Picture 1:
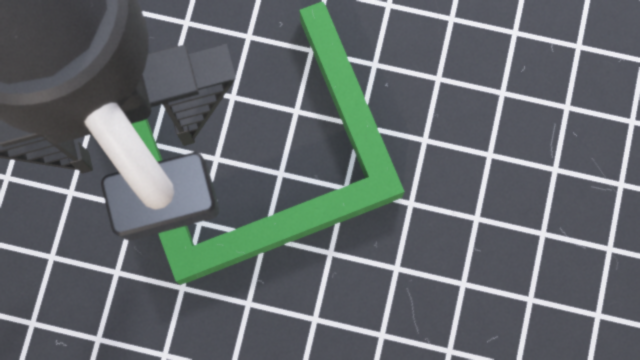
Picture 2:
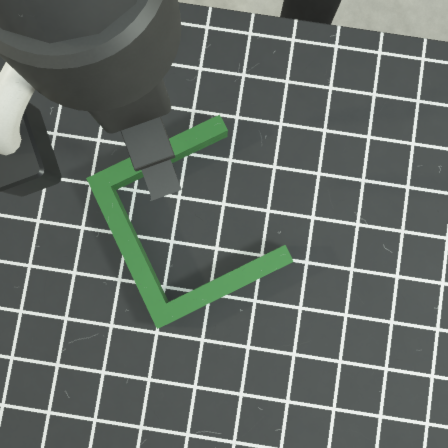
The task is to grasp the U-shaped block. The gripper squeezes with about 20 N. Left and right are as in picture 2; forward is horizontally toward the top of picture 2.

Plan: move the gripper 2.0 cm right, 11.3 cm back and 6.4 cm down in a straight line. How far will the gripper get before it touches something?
About 10.1 cm
